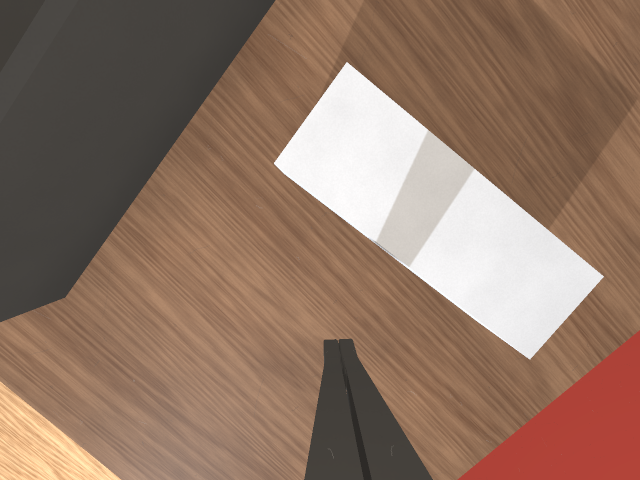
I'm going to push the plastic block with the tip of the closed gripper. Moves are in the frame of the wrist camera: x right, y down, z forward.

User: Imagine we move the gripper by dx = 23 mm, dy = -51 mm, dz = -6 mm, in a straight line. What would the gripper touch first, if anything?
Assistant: The plastic block
